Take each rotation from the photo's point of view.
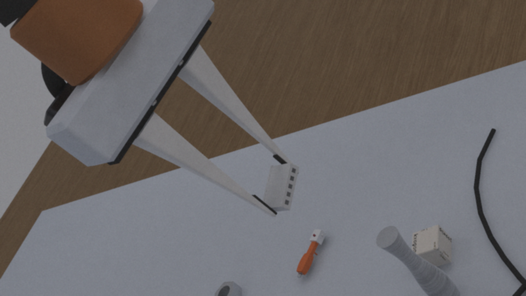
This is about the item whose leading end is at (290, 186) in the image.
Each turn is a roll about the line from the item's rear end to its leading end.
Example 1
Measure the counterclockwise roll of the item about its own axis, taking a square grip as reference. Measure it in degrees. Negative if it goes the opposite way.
16
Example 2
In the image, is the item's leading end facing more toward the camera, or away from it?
Toward
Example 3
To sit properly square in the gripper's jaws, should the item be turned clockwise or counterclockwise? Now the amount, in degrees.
16 degrees clockwise
